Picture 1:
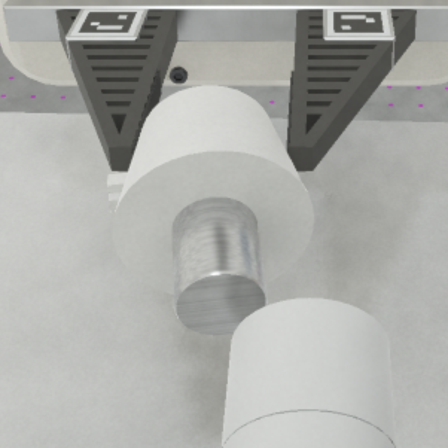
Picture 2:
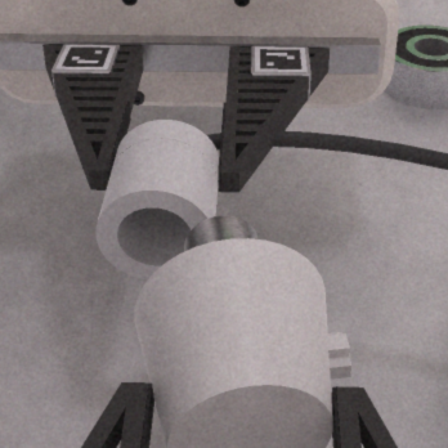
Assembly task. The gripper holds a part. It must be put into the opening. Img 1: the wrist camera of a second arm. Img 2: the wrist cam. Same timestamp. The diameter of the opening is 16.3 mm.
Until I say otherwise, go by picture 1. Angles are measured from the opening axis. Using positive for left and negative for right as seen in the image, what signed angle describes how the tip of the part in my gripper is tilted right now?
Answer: -9°
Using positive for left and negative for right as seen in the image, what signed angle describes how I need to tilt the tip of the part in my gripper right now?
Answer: 9°
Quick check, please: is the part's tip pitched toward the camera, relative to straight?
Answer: Yes
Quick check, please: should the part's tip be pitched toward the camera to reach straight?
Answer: No
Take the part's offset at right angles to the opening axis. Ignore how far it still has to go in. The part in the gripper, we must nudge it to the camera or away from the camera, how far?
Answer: Away from the camera, 2.9 mm.
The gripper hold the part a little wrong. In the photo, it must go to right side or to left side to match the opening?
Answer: Right side
